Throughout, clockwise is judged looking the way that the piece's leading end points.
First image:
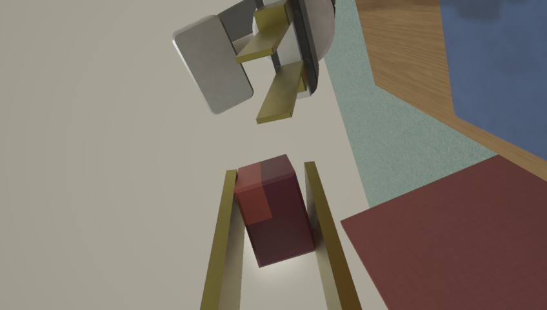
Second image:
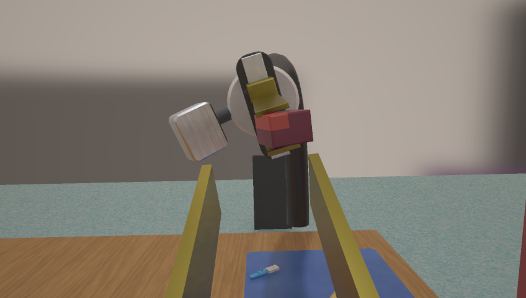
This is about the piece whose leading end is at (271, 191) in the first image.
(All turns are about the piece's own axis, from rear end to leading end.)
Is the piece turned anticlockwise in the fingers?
Yes

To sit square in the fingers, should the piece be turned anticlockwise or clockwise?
Clockwise
